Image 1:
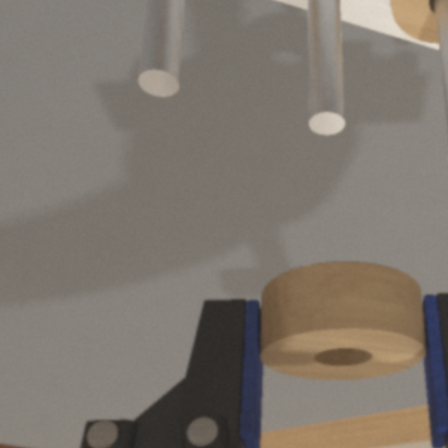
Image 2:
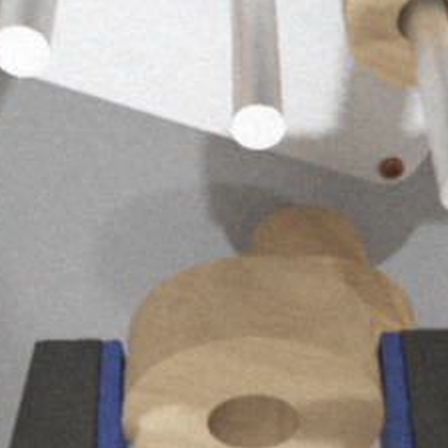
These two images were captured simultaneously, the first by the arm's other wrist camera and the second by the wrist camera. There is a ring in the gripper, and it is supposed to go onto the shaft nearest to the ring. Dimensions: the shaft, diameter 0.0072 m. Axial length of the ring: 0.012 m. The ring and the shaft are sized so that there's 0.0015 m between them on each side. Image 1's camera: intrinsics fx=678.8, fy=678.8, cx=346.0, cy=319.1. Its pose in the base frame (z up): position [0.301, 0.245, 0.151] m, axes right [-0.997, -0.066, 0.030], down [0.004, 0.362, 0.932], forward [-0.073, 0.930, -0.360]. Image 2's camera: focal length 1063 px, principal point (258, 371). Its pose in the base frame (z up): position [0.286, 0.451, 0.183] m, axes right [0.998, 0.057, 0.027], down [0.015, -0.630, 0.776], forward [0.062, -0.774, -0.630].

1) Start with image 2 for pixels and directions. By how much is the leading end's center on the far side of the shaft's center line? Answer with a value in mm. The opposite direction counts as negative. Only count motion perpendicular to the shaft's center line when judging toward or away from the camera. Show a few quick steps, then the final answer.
Image 2: leading end at (251, 341), shaft at (258, 127)
Image 1: leading end at (341, 295), shaft at (326, 123)
Let g be the gap along the axis, d the offset away from image 2's camera, and s the offset to the right in image 2
s ≈ -1.9 mm
In image 2 it looks 24.2 mm out along the axis: 0.62 g + 0.79 d + 0.01 s = 24.2
In image 1 it looks 29.8 mm out along the axis: 0.8 g - 0.6 d + 0.02 s = 29.8
Solving: g = 38.0 mm, d = 0.9 mm
Answer: +0.9
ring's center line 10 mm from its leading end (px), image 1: (343, 348)
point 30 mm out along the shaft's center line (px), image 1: (330, 257)
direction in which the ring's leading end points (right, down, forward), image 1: [-0.03, -0.93, 0.36]
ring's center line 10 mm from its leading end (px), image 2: (253, 410)
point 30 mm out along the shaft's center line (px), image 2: (265, 285)
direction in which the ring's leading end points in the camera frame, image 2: [-0.03, -0.78, 0.63]
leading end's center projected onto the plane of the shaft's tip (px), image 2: (244, 133)
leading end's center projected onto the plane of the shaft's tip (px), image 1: (336, 120)
